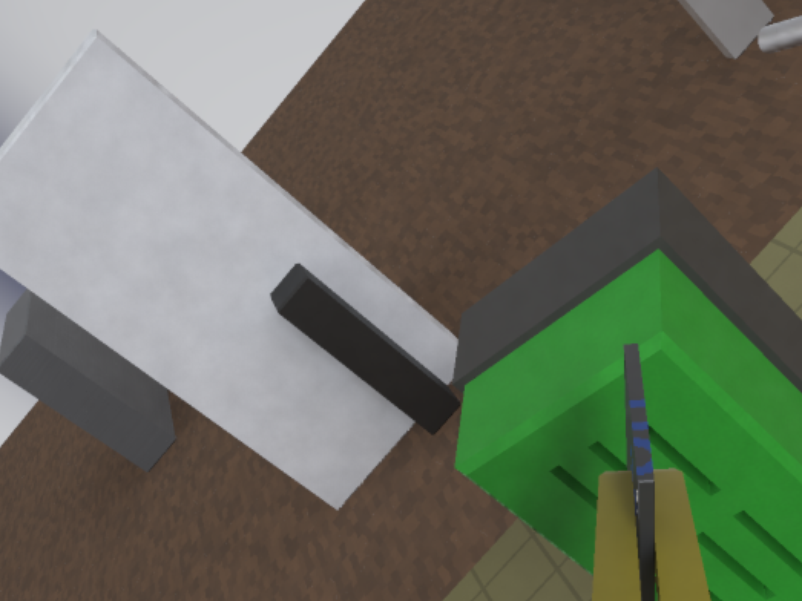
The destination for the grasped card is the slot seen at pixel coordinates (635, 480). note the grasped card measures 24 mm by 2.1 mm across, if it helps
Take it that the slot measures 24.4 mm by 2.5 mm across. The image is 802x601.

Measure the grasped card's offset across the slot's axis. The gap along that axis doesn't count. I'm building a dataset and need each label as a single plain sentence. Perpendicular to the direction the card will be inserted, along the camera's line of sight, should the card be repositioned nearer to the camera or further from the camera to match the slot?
It should be repositioned further from the camera.
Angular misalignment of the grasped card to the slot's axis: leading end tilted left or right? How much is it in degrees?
Left, 3 degrees
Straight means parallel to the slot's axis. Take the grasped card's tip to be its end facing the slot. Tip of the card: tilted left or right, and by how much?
Left by 3°
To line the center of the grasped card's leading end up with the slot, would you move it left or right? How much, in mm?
0 mm
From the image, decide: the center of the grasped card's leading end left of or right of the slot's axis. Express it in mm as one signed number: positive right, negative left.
0
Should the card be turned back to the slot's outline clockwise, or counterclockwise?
counterclockwise
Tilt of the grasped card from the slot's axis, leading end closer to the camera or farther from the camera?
Farther
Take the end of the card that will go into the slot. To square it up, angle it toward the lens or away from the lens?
Toward the lens
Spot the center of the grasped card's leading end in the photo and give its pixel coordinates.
(632, 410)
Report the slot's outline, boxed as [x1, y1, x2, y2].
[587, 440, 680, 518]
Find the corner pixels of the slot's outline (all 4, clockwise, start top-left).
(587, 447), (597, 440), (680, 512), (670, 518)
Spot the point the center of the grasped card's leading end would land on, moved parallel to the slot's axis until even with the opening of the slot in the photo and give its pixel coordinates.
(630, 313)
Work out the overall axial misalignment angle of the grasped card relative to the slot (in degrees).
6 degrees
